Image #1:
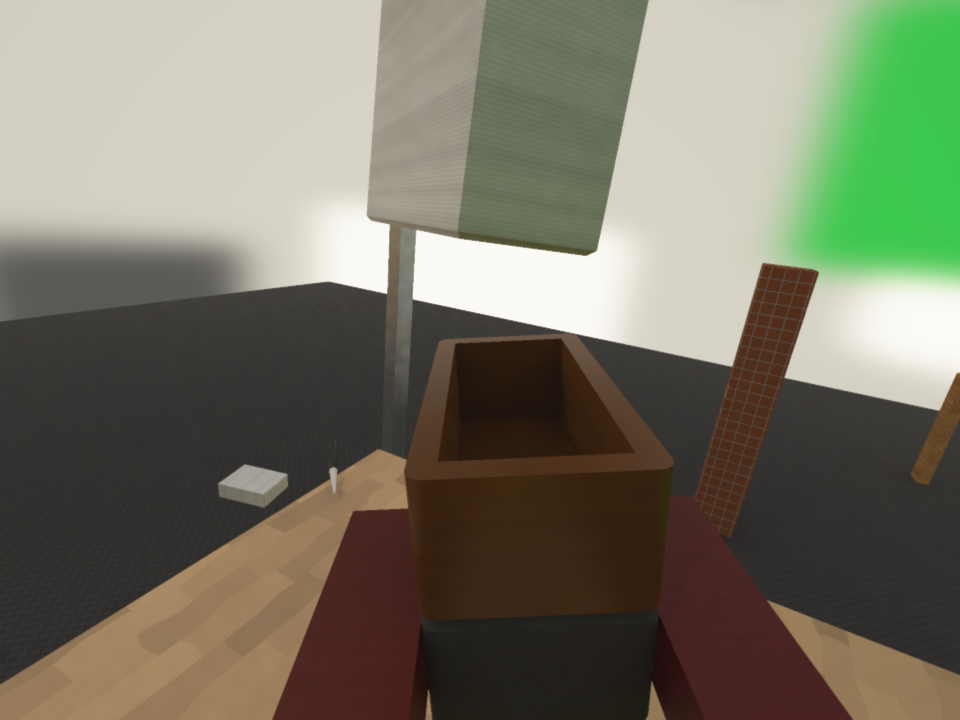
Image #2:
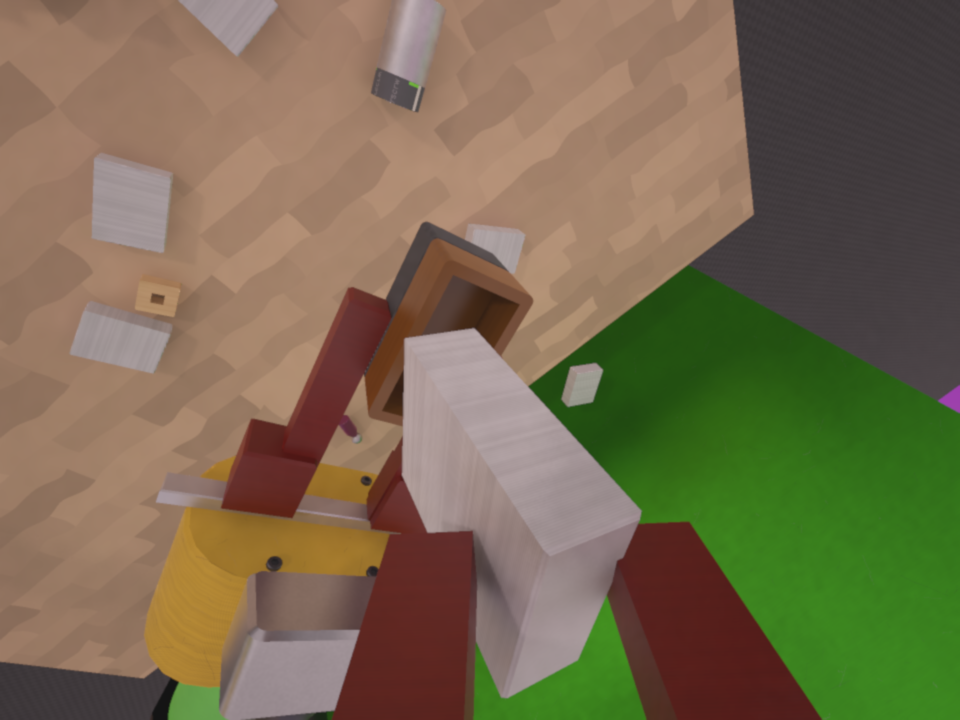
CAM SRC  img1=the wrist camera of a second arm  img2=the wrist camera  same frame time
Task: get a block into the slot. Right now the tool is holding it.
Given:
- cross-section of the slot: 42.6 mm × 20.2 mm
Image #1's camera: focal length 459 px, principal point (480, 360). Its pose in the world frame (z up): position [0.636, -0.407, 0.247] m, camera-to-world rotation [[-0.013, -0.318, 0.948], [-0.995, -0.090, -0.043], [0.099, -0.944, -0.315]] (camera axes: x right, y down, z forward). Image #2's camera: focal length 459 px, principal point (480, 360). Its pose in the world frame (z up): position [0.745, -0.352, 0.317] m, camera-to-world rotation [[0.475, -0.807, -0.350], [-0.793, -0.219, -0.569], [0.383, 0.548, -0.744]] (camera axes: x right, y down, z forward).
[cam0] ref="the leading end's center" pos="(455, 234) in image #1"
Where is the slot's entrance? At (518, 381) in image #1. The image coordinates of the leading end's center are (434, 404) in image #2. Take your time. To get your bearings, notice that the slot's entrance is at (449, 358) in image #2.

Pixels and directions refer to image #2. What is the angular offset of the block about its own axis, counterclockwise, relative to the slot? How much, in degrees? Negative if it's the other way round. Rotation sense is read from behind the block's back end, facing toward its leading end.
24

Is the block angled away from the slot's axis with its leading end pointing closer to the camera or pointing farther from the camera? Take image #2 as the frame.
closer

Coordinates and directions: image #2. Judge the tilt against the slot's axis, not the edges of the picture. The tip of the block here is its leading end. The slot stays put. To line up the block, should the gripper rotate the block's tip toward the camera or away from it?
Rotate the tip 6° away from the camera.

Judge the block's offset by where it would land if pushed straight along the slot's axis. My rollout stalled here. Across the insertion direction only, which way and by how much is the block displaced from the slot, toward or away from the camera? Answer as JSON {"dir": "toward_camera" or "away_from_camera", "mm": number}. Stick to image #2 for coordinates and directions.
{"dir": "toward_camera", "mm": 3.7}

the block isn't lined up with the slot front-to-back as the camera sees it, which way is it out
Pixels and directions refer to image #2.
forward, toward the camera

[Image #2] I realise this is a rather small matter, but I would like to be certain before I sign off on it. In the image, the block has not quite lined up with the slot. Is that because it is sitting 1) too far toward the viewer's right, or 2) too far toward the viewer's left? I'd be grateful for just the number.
2

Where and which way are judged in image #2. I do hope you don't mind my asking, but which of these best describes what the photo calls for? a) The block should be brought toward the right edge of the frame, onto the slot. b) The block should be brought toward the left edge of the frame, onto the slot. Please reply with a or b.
a

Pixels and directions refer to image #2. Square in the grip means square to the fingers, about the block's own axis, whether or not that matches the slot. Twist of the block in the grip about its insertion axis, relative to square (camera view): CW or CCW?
CW

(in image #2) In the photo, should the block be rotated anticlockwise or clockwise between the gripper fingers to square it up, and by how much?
It should be rotated 11° anticlockwise between the fingers.
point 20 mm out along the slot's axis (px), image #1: (515, 240)
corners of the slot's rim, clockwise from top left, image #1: (455, 343), (561, 338), (635, 452), (437, 461)
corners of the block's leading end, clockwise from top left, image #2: (406, 339), (469, 330), (456, 456), (404, 470)
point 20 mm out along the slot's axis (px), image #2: (467, 403)
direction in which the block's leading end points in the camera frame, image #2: [-0.44, -0.52, 0.73]
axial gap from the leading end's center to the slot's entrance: 21.2 mm
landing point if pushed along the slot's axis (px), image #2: (419, 356)
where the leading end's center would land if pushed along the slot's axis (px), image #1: (465, 389)
